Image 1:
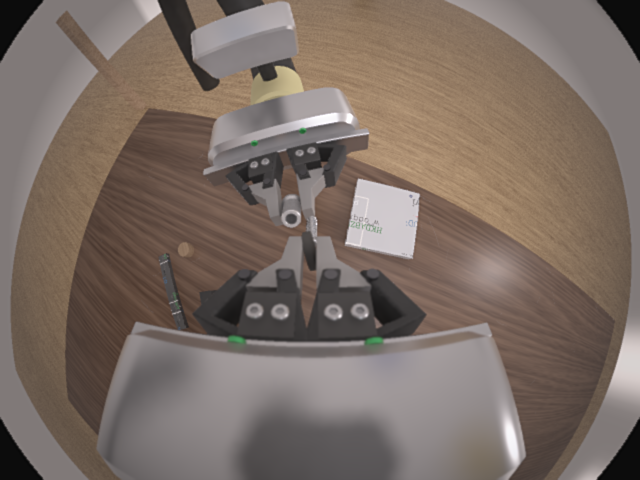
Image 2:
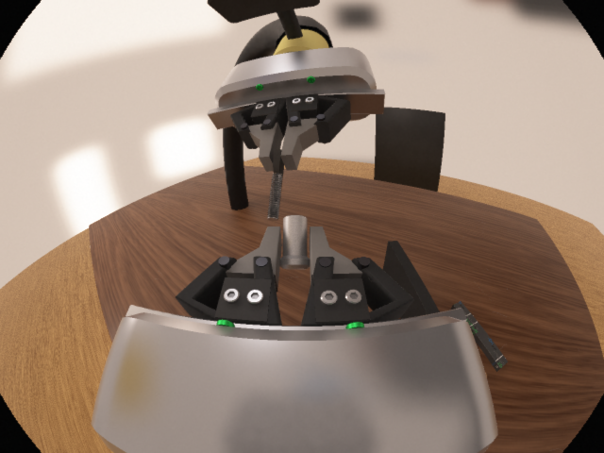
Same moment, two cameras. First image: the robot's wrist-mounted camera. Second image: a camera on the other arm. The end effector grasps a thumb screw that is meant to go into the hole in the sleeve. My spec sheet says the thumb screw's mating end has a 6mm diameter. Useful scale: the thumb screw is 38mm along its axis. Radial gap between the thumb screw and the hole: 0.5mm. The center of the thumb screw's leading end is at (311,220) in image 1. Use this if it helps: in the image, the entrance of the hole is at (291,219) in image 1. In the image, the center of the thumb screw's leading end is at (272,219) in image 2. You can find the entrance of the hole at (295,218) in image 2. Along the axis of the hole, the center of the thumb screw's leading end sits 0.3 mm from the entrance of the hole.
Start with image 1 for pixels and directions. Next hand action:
Swing the thumb screw's rear end 4° to the right, pivoting on its tip. Shift the thumb screw 11.7 mm to the left and 0.8 mm nearer to the camera. Then slide it straight in.
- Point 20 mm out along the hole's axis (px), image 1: (289,237)
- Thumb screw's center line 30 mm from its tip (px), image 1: (310,250)
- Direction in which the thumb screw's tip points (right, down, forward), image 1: [-0.01, -0.53, 0.85]
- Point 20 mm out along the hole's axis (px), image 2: (295,180)
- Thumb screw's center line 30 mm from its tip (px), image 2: (278,165)
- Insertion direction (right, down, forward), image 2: [0.00, 0.97, -0.23]
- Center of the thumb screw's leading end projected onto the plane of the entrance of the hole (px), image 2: (272,220)
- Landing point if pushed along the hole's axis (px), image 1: (311,220)
